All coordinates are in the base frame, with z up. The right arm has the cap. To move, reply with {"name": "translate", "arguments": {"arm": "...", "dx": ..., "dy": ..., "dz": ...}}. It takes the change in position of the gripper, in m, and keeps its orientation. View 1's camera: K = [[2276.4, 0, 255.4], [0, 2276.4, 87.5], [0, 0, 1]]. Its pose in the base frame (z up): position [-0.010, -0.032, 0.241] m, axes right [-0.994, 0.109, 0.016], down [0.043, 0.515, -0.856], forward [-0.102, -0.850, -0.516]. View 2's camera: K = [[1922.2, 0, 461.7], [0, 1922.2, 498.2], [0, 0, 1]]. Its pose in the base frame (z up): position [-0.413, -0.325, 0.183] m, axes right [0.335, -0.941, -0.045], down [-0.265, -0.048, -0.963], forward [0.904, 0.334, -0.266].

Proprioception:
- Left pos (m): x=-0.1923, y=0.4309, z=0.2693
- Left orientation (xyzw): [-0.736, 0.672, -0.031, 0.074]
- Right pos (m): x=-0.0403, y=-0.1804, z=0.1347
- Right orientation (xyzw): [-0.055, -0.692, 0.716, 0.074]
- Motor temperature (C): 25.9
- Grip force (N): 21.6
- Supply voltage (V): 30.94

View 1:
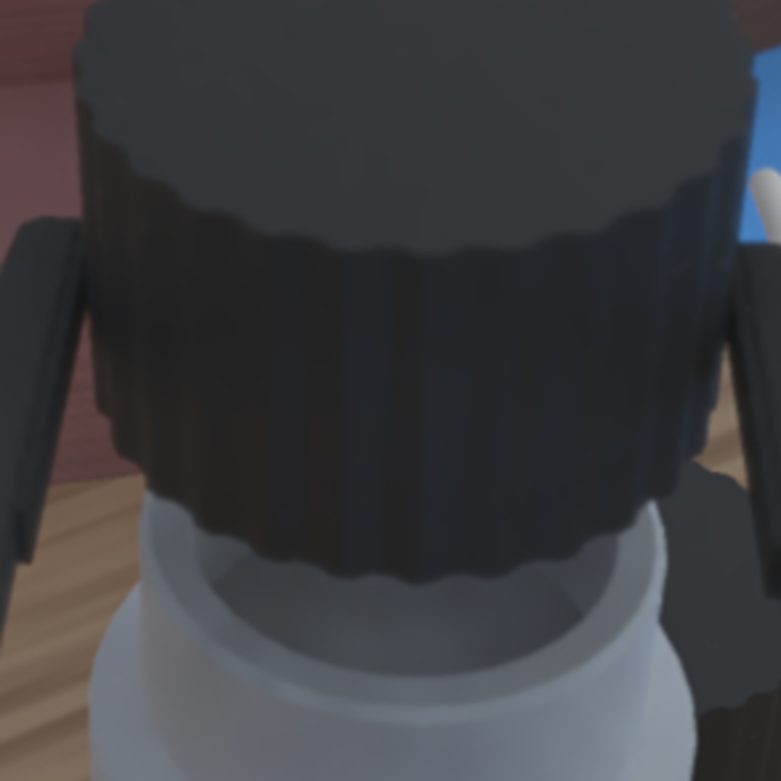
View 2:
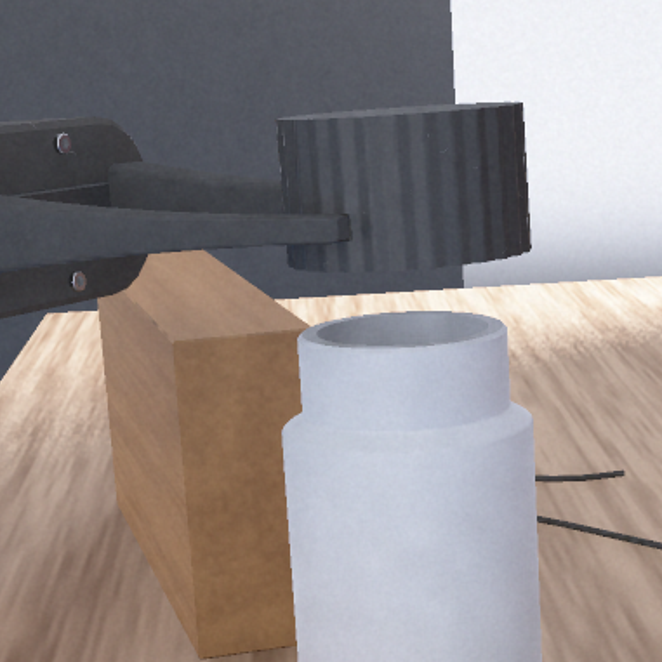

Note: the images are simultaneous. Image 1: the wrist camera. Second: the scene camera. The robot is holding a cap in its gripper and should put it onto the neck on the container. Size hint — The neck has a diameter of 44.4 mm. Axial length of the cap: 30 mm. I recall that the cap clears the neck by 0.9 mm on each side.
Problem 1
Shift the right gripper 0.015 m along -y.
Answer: {"name": "translate", "arguments": {"arm": "right", "dx": 0.0000, "dy": -0.0150, "dz": 0.0000}}
